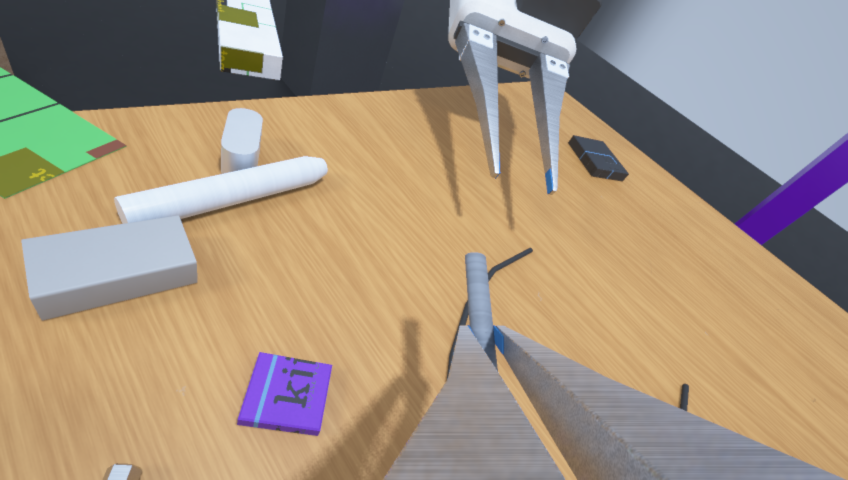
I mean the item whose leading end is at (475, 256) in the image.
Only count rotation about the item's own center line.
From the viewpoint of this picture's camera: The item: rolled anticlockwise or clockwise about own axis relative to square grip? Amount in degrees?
17° clockwise
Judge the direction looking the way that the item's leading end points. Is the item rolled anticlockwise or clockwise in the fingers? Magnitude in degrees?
17° clockwise
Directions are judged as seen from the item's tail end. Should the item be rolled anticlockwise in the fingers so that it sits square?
Yes
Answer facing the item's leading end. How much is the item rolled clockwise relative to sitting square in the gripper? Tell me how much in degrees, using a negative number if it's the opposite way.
-17
